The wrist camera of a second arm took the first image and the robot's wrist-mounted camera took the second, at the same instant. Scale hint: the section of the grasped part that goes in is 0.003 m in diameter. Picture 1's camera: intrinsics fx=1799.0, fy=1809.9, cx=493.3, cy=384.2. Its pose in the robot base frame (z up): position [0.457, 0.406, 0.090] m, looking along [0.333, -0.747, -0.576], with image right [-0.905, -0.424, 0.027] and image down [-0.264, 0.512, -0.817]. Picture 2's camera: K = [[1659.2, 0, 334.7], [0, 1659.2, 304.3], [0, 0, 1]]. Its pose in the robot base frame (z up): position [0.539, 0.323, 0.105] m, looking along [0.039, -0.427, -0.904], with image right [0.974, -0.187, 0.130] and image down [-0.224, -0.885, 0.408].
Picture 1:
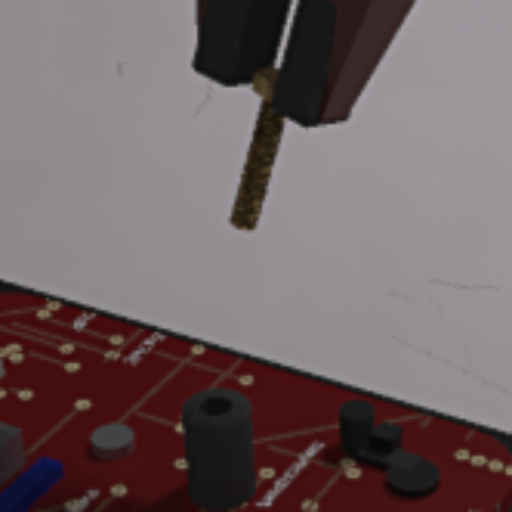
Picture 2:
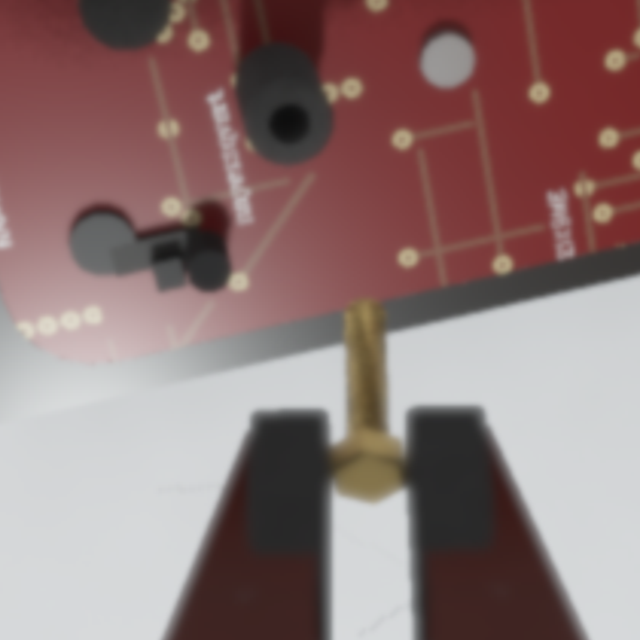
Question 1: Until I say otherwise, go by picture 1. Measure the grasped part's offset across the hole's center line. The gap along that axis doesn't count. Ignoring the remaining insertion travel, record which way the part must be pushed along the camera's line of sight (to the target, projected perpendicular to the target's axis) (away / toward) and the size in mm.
Toward, 9.3 mm

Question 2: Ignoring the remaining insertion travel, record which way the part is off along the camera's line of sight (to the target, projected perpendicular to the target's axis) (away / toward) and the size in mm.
Away, 9.3 mm

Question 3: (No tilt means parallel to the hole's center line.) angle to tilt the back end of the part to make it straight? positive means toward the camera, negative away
+8°

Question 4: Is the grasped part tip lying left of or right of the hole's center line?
right

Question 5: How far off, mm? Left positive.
-4.0 mm

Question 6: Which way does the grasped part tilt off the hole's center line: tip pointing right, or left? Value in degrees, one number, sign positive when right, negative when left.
-17

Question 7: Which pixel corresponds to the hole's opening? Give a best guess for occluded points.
[216, 406]

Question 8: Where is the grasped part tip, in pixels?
[242, 225]

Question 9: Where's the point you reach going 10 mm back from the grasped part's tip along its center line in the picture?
[267, 134]

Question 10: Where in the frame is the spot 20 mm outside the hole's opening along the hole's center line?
[203, 237]

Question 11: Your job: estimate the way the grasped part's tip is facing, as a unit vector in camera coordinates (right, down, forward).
[-0.30, 0.87, 0.40]

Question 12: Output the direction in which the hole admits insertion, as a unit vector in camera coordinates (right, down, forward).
[-0.03, 0.82, 0.58]

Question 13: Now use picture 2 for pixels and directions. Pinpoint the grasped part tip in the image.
[365, 312]

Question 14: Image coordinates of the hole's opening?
[289, 124]

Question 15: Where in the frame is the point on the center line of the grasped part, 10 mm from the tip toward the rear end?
[367, 411]

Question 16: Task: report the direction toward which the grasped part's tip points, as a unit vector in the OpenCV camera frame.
[0.00, -0.67, 0.74]

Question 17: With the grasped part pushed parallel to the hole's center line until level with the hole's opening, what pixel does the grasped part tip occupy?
[336, 232]

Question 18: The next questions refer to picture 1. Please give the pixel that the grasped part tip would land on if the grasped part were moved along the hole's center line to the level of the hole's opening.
[250, 353]

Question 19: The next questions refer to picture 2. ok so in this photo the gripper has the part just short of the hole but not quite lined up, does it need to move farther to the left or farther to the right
farther to the left

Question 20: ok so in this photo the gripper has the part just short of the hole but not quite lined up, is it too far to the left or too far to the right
too far to the right
